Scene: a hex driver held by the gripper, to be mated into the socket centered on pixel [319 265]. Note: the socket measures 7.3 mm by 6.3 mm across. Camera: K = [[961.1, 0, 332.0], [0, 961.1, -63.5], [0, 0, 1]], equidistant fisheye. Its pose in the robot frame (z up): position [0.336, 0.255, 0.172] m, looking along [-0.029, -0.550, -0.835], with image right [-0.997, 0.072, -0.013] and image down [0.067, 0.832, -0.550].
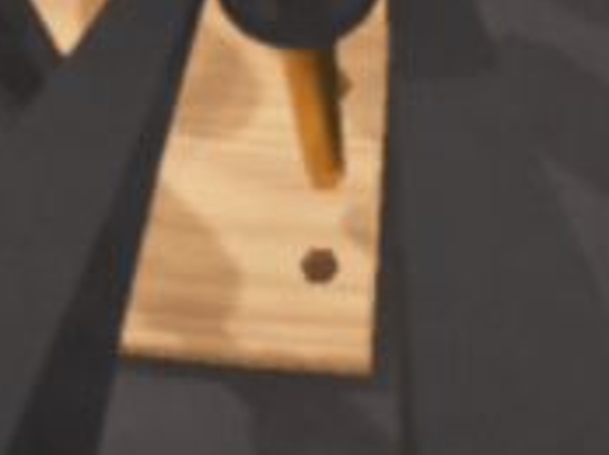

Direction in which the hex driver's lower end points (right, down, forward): [0.04, 0.53, 0.85]
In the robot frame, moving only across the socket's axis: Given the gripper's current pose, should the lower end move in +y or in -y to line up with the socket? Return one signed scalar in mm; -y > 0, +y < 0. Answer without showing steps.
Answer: -12.7
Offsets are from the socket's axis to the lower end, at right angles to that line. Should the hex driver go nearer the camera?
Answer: Yes
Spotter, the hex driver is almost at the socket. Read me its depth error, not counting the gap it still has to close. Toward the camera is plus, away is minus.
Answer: -12.7 mm
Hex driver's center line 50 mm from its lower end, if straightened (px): [317, 33]
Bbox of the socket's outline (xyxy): [299, 247, 339, 284]
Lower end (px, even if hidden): [325, 173]
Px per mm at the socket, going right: 5.9
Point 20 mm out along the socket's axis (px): [316, 234]
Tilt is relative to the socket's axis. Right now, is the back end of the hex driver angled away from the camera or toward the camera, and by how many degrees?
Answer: Toward the camera, 2 degrees
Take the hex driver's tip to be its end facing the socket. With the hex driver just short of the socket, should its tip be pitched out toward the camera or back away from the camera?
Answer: Out toward the camera
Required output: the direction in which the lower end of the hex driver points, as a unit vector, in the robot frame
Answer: [-0.02, -0.03, -1.00]
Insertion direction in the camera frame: [0.01, 0.55, 0.83]
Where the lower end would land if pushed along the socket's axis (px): [327, 194]
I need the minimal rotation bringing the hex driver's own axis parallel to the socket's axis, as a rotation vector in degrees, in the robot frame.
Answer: [2, -1, 0]
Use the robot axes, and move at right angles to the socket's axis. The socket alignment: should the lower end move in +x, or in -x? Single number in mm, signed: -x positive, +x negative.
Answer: -2.2
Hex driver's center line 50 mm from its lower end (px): [308, 44]
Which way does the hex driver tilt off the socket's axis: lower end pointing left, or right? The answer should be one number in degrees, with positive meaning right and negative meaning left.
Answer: 1
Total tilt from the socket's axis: 2°
